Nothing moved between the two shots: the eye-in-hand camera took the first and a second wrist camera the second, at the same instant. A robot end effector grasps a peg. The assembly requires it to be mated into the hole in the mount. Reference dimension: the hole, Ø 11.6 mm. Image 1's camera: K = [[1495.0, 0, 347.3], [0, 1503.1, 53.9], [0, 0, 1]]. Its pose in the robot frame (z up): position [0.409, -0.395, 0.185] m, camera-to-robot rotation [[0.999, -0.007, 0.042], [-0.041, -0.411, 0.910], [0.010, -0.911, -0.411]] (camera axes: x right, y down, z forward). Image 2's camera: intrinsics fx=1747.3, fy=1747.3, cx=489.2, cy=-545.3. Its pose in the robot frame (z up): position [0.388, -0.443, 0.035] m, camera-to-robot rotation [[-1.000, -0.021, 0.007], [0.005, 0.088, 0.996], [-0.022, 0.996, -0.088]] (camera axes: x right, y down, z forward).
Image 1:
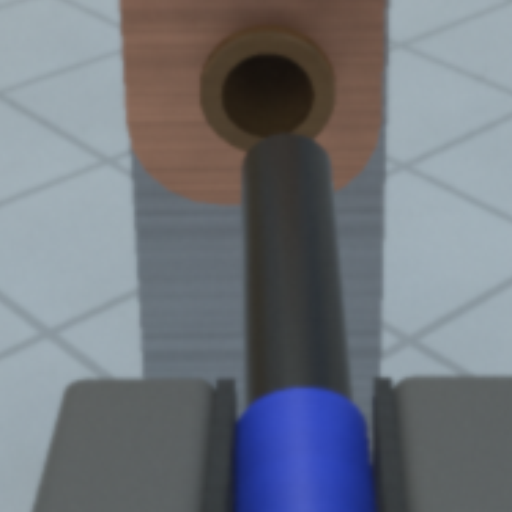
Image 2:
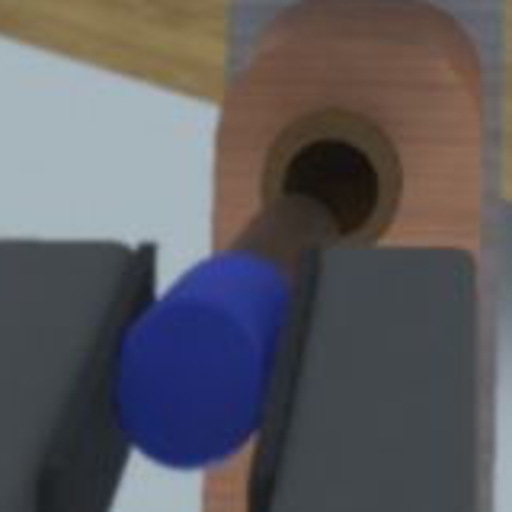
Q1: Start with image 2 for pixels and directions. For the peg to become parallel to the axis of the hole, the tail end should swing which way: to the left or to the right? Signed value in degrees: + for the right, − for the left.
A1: 4

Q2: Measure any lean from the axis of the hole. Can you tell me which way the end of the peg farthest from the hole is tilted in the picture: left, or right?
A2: Left

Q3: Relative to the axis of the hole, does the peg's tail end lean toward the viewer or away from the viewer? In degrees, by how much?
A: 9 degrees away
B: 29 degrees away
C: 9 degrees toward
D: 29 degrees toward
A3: C

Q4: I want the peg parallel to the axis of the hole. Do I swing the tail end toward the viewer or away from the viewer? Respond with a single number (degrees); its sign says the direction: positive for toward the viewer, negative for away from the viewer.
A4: -9

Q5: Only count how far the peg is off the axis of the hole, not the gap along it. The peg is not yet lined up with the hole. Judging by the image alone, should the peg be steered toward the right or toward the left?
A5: Toward the right
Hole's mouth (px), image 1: (267, 96)
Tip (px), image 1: (286, 170)
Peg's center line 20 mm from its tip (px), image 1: (293, 292)
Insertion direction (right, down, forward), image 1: [-0.04, -0.41, 0.91]
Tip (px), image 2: (292, 245)
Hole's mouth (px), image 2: (330, 188)
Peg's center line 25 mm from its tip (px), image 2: (255, 294)
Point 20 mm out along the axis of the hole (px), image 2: (312, 250)
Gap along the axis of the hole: 1.89 cm
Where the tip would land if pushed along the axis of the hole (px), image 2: (311, 187)
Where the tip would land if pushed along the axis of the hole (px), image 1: (286, 96)
